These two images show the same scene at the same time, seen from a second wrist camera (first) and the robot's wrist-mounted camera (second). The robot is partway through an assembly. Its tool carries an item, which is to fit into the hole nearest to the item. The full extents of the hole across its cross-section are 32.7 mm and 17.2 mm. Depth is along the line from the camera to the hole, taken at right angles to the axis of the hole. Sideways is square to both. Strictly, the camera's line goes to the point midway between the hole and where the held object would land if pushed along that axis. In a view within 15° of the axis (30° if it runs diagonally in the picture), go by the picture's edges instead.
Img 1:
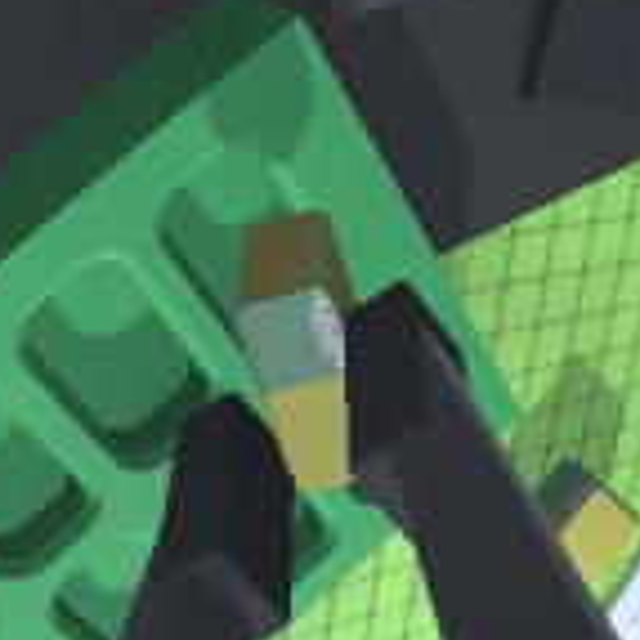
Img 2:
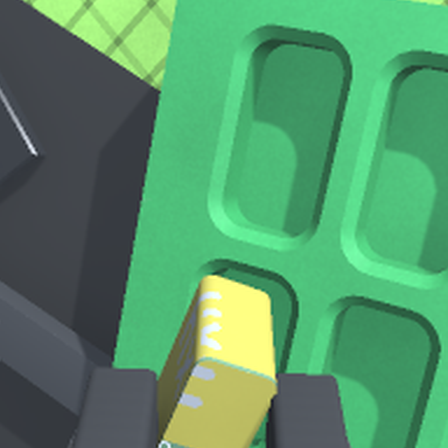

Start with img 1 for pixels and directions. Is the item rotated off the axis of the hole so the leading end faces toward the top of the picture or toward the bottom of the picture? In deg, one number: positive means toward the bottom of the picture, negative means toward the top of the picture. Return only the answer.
-20
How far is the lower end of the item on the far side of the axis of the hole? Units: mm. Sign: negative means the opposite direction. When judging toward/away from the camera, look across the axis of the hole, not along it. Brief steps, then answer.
Img 1: leading end at (312, 305), hole at (258, 253)
Img 2: leading end at (209, 350), hole at (230, 362)
Let g be the gap along the axis, d the offset away from img 1's camera, and s the offset downward in img 1
s ≈ 1.0 mm
In img 1 it looks 10.4 mm out along the axis: 0.6 g + 0.8 d = 10.4
In img 2 it looks 2.1 mm out along the axis: 0.44 g - 0.44 d - 0.78 s = 2.1
Solving: g = 11.2 mm, d = 4.6 mm
Answer: 4.6
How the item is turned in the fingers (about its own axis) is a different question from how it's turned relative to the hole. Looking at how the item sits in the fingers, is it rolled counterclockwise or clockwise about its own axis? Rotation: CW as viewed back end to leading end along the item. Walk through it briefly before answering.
Across its leading end, its midline runs from (271, 317) to (354, 293)
Square in the fingers, that would run from (277, 328) to (348, 282)
So it's rolled about 19° clockwise
Answer: clockwise
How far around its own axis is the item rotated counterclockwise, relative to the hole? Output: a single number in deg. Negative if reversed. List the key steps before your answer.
Across its leading end, its midline runs from (271, 317) to (354, 293)
Matched to the hole, that would run from (275, 325) to (350, 285)
So it's rolled about 13° clockwise
Answer: -13
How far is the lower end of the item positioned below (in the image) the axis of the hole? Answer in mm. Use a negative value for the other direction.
1.0
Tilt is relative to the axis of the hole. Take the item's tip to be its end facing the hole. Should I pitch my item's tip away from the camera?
No.
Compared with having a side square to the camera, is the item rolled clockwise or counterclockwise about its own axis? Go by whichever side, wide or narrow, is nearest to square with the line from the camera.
counterclockwise
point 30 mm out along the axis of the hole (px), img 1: (371, 342)
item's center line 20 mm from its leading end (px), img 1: (312, 376)
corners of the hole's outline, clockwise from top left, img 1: (155, 214), (251, 134), (350, 289), (265, 362)
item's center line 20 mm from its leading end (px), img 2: (206, 424)
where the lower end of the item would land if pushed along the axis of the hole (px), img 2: (234, 338)
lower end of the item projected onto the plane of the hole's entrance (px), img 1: (273, 274)
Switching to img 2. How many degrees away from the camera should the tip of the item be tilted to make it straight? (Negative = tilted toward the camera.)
-9°
